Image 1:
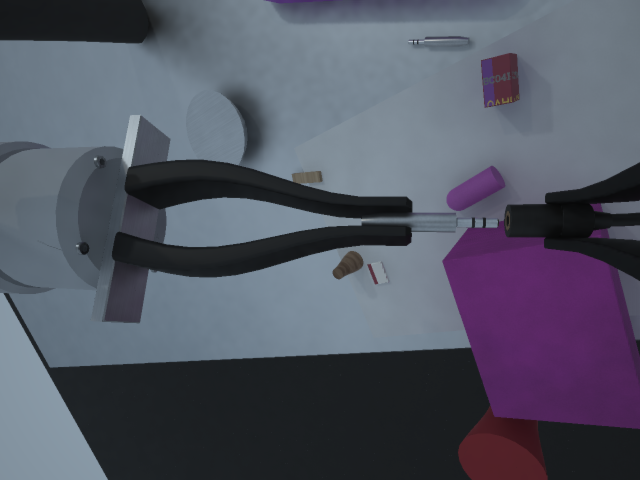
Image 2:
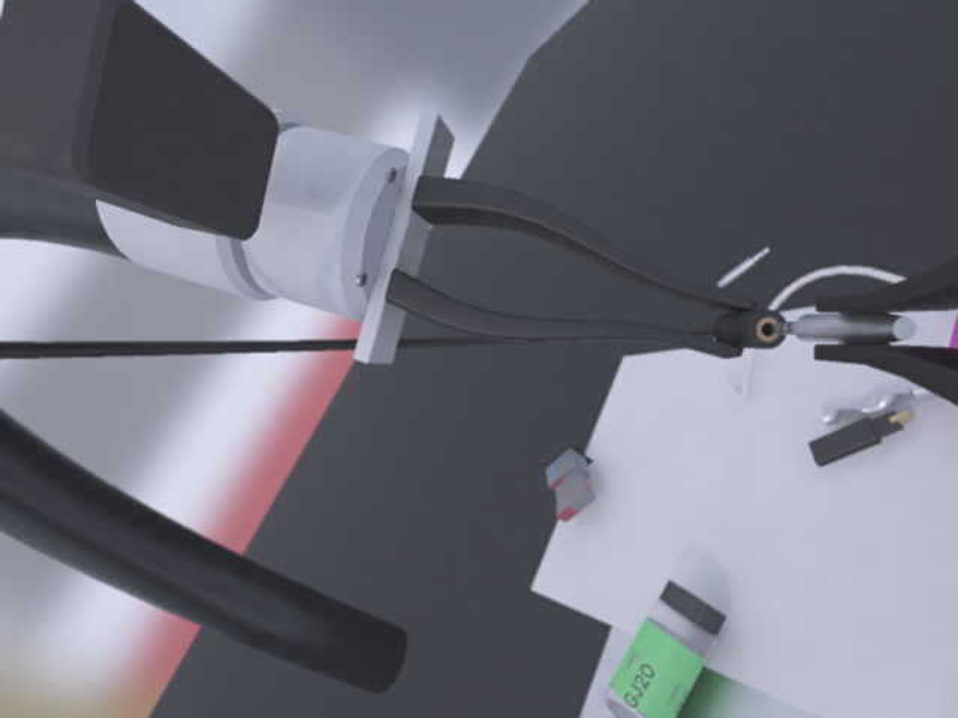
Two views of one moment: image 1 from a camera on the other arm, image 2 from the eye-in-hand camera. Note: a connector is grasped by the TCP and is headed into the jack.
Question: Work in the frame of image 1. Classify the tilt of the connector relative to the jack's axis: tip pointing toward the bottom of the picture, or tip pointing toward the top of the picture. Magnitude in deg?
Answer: Down, 1°
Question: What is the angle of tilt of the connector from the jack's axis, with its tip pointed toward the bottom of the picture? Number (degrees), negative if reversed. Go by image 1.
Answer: 1
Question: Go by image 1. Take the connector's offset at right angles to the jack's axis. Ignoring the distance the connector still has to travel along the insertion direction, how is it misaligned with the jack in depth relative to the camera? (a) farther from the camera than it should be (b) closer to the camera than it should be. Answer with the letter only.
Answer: a
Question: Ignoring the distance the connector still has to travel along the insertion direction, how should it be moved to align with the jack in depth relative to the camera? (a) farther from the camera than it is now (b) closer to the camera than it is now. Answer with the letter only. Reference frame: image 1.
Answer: b
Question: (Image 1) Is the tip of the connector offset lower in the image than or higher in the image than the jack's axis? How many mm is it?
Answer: Lower, 0.7 mm
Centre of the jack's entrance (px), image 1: (507, 220)
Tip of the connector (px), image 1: (498, 223)
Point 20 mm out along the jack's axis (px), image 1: (445, 221)
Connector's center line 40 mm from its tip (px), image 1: (380, 221)
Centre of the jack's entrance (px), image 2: (768, 329)
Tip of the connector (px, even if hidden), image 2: (778, 328)
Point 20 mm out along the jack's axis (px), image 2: (809, 328)
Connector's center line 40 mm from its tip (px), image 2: (880, 328)
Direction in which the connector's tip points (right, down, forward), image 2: [-0.02, -0.06, 1.00]
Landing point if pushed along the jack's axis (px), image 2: (773, 328)
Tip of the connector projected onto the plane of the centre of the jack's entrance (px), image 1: (506, 223)
